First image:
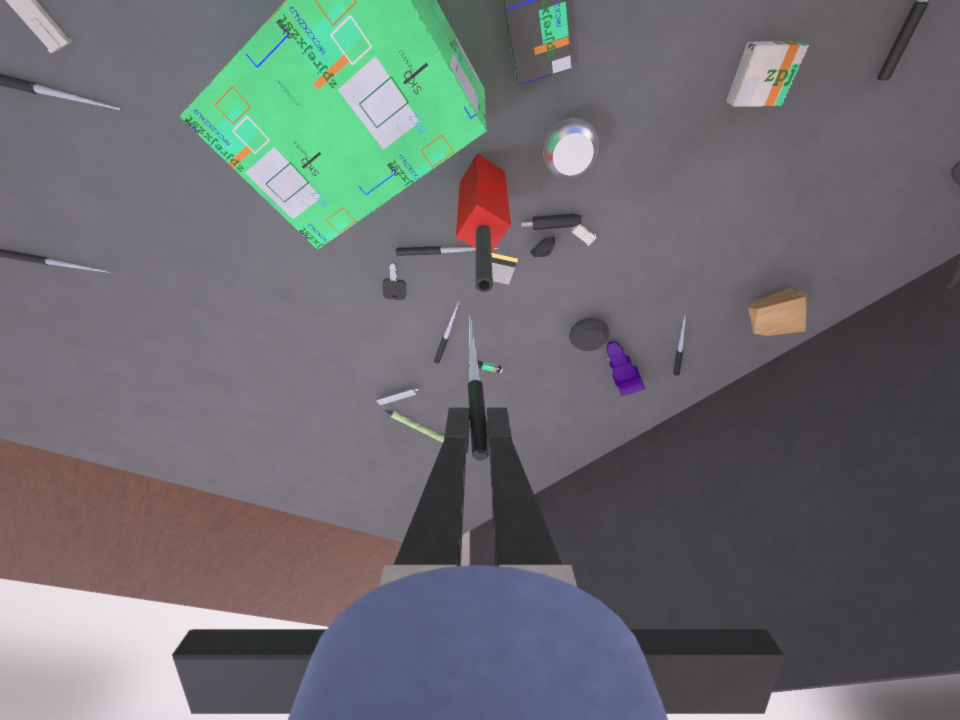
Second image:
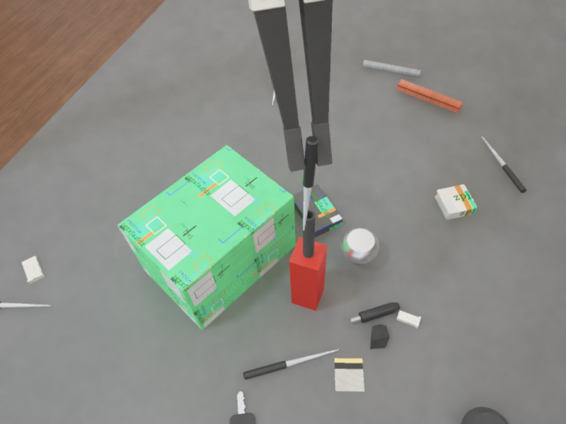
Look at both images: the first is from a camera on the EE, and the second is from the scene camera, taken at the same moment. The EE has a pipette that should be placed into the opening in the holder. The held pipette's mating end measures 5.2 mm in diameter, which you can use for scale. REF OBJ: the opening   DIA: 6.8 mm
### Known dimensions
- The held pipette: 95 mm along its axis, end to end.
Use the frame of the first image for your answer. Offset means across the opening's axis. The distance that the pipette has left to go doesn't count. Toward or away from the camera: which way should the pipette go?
Toward the camera
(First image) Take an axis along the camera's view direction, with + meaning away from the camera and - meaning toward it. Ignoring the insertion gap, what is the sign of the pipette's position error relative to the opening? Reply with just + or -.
+
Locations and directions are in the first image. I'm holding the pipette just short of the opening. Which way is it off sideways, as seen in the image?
Left.
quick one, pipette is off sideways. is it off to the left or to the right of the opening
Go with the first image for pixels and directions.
to the left
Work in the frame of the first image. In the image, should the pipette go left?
No
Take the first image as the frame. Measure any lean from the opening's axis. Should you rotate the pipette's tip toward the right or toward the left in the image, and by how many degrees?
Toward the right, 4°
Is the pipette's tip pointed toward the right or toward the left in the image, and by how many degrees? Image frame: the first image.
Toward the left, 4°
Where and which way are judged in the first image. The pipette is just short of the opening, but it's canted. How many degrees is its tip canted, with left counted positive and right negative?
+4°
